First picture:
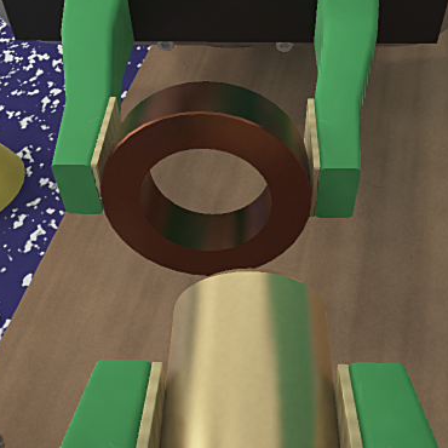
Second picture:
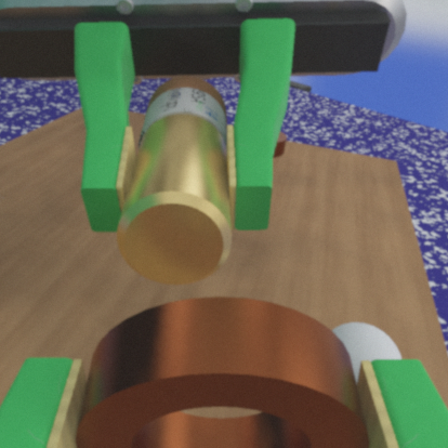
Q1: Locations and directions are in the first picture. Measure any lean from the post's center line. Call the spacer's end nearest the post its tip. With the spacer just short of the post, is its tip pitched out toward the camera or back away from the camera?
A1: Out toward the camera

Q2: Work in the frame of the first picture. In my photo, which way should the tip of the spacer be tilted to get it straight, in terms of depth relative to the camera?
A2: Away from the camera

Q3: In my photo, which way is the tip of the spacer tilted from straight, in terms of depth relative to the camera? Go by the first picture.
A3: Toward the camera

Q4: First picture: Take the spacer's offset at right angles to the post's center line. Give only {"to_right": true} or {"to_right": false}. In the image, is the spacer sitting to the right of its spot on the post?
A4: {"to_right": false}

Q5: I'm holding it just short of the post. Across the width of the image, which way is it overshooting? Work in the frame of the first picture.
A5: To the left.

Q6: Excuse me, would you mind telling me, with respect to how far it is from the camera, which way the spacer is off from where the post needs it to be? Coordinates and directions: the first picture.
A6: Too far from the camera

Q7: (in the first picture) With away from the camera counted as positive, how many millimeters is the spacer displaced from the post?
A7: 6.8 mm
